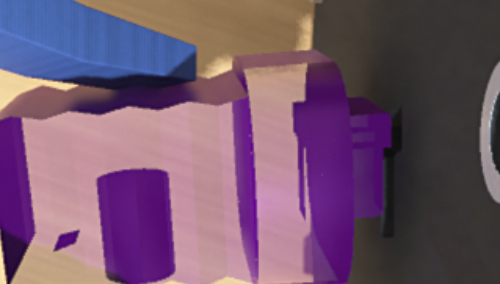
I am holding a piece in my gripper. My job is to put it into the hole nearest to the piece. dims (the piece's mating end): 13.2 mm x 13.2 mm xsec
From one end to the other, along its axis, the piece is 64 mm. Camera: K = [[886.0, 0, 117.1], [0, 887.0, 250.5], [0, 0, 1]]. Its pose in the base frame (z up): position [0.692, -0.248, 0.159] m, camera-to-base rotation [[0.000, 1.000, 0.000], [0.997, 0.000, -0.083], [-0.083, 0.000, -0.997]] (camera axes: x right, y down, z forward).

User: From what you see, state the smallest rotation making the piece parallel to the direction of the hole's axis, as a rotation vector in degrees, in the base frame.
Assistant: [0, 0, -4]
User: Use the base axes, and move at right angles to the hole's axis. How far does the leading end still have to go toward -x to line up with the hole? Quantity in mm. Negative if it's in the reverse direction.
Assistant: -2
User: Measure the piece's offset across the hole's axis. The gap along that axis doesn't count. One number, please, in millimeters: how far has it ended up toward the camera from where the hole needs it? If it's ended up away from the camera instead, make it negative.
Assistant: -2 mm
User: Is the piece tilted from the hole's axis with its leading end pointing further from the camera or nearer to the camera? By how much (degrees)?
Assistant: 0.6° further
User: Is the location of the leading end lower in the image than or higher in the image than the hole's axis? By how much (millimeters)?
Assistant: 2 mm higher
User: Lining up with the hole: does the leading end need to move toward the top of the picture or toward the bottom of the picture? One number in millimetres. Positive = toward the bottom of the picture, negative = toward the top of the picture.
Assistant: 2
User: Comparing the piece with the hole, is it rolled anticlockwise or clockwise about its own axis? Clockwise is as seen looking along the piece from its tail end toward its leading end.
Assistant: Clockwise
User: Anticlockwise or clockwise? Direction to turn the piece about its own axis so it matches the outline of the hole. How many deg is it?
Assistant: 18.1° anticlockwise
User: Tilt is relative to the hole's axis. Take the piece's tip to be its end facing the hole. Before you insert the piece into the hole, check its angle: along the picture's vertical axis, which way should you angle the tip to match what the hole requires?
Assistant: Down
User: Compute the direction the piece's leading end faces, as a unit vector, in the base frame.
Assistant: [-0.07, 1.00, 0.00]
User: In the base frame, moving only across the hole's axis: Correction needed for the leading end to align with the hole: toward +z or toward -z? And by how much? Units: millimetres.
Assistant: 2 mm +z
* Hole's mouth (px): (387, 175)
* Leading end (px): (378, 158)
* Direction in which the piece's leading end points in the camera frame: [0.99, -0.07, -0.08]
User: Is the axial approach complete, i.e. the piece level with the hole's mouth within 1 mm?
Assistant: Yes
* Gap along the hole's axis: 1 mm
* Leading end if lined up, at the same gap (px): (382, 175)
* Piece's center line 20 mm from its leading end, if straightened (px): (213, 159)
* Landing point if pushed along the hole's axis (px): (383, 157)
